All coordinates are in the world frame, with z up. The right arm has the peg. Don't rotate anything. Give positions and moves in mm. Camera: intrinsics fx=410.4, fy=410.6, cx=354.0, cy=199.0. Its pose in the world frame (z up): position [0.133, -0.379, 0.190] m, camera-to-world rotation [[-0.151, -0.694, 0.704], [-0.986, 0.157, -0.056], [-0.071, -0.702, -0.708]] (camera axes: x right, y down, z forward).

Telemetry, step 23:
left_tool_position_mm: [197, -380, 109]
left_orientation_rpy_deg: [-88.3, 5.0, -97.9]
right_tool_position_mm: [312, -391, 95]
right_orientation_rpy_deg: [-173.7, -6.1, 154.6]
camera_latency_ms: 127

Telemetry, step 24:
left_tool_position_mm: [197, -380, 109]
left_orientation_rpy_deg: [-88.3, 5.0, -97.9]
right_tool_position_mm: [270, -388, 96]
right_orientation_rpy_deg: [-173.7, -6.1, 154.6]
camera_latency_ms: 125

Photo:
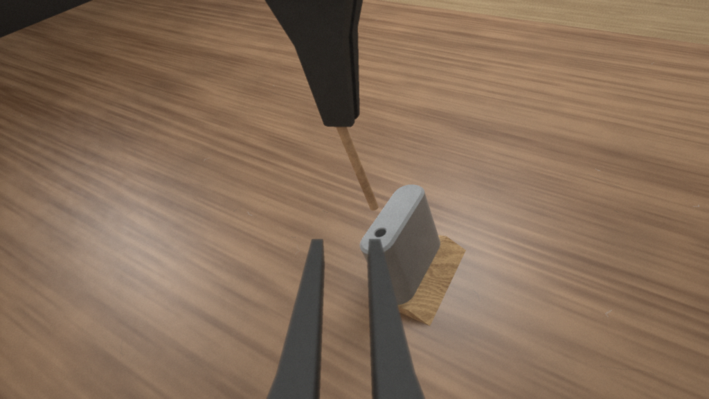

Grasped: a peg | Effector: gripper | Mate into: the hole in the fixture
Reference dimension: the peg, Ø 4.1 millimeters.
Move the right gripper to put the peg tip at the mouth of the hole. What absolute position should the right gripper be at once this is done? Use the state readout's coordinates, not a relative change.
[266, -390, 82]
